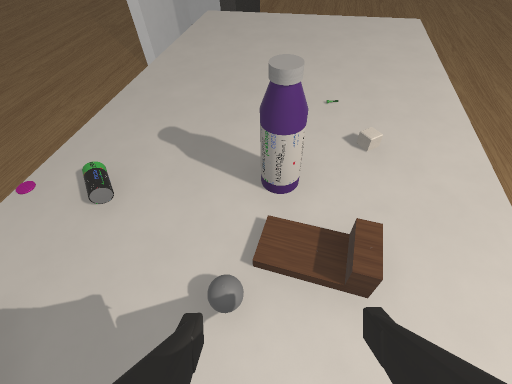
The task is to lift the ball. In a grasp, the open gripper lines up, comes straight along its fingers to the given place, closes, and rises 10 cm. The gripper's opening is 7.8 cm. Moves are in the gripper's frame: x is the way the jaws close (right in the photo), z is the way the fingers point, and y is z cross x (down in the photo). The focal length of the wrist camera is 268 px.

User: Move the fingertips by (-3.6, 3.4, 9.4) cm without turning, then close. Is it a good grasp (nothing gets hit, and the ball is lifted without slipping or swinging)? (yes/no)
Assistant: yes
